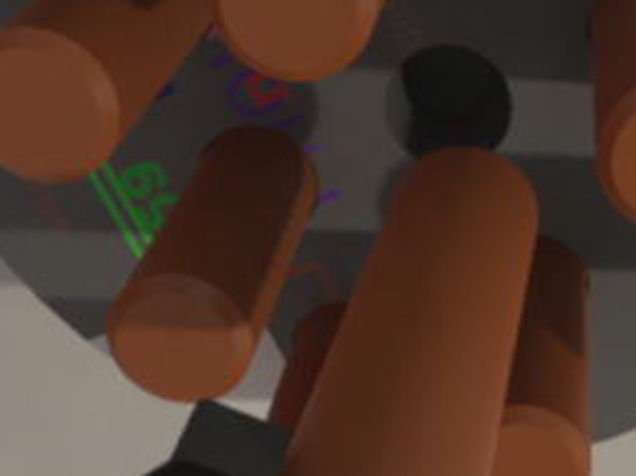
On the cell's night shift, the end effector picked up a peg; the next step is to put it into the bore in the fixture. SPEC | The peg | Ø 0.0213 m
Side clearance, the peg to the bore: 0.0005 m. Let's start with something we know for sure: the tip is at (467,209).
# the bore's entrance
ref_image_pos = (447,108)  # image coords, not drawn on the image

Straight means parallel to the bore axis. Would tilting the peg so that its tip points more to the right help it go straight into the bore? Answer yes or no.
no

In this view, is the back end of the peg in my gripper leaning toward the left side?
Yes

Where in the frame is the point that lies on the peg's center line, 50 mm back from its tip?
(413,388)

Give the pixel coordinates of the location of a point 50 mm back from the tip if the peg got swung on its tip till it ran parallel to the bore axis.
(439,382)

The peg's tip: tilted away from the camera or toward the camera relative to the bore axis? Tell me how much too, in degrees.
Toward, 2°

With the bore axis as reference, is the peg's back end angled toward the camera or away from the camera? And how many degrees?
Away, 2°

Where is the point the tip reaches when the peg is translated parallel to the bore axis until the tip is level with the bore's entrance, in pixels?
(482,114)

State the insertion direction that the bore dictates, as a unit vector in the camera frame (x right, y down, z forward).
[0.07, -0.51, 0.86]
